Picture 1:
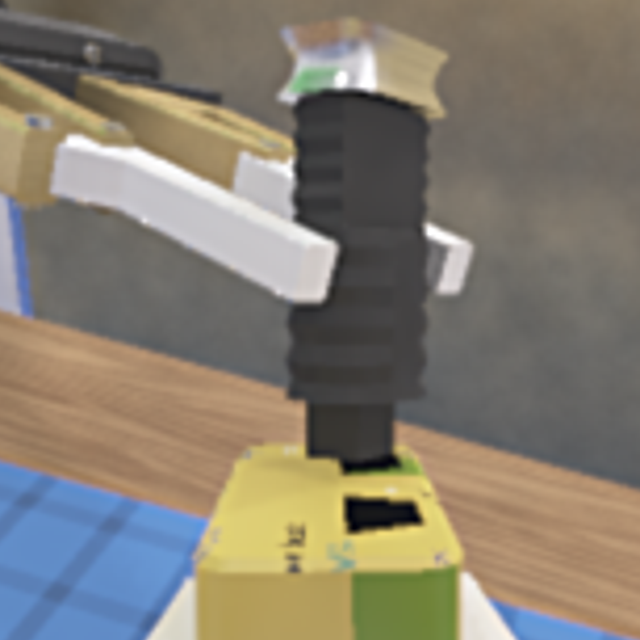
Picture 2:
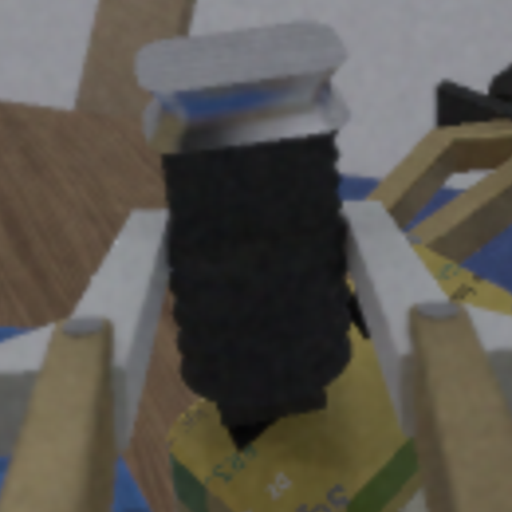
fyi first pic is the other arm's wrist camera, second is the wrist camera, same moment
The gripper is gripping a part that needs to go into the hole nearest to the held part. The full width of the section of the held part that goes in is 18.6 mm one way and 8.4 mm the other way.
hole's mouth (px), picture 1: x=370, y=461
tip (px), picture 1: x=356, y=453
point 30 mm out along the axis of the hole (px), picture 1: x=368, y=285
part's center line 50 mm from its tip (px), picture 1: x=363, y=158
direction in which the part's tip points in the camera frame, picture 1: [-0.02, 1.00, 0.06]
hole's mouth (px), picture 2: x=261, y=398
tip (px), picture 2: x=270, y=400
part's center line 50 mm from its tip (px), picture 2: x=249, y=160
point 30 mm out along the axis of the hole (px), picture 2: x=254, y=265
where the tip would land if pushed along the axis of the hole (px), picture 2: x=270, y=406
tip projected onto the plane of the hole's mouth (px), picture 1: x=356, y=461
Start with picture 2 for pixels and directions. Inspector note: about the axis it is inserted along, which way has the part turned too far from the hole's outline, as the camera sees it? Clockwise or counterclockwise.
clockwise
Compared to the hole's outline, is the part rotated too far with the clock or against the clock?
with
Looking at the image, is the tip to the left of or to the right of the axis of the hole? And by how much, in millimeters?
right, 1.6 mm
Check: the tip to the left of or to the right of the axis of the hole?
right
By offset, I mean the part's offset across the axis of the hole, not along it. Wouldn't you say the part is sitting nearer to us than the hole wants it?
Yes
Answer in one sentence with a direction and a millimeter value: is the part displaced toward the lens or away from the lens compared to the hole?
It is displaced 1.8 mm toward the lens.
